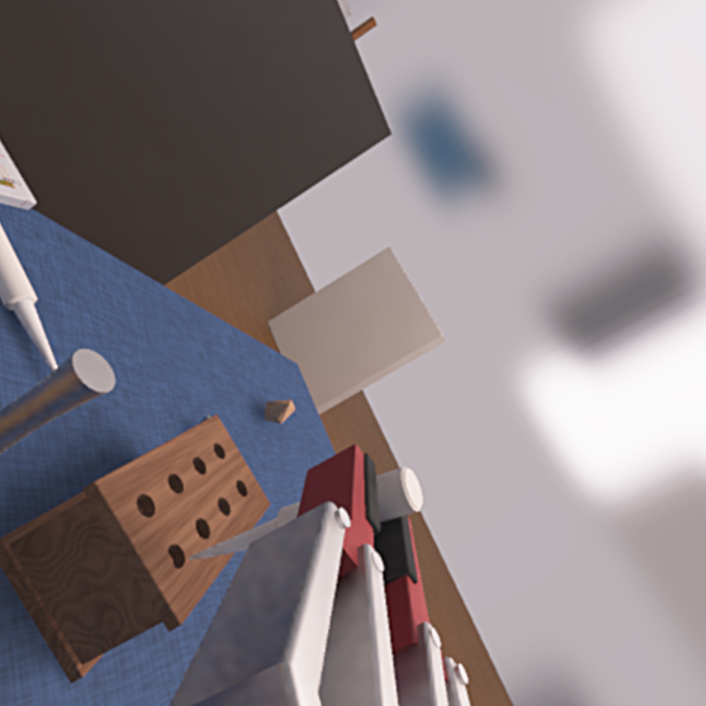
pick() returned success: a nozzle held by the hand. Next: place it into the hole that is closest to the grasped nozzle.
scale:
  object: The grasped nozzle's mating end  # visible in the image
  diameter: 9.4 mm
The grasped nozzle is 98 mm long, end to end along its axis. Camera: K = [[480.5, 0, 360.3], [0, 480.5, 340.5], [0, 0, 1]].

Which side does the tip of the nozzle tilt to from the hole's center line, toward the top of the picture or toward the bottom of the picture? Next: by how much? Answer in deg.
up, 9°
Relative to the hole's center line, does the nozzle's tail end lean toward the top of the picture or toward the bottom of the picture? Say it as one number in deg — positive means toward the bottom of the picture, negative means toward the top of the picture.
9
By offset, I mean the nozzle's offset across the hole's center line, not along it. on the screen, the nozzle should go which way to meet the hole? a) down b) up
b
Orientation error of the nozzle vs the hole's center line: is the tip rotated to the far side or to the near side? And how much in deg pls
far side, 8°
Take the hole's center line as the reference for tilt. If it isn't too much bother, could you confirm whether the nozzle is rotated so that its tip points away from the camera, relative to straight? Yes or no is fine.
Yes
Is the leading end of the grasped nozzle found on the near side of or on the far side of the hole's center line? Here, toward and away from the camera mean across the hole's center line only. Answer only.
far side
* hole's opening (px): (176, 556)
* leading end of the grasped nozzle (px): (190, 558)
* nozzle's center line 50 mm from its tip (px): (294, 525)
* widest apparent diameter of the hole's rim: 26 px
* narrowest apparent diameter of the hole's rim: 17 px
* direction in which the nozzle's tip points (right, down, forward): [-0.87, 0.38, 0.32]
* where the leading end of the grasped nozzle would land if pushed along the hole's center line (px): (183, 562)
